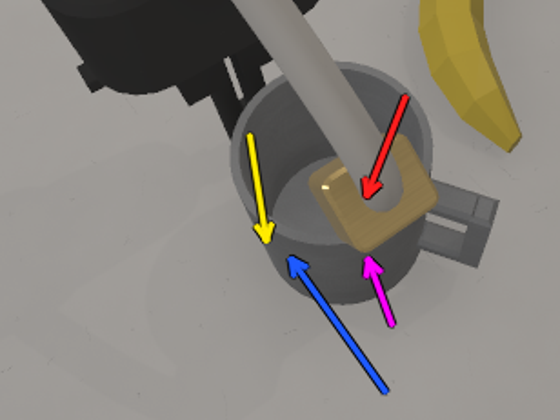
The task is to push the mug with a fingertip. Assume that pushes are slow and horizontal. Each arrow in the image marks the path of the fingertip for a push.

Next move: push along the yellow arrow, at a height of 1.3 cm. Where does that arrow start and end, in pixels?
From (249, 135) to (266, 239)

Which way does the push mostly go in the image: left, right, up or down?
down

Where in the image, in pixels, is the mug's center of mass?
(352, 199)

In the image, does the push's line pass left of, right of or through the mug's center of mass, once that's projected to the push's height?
Left of it

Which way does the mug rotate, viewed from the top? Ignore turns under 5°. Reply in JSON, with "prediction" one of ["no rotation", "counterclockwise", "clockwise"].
{"prediction": "counterclockwise"}
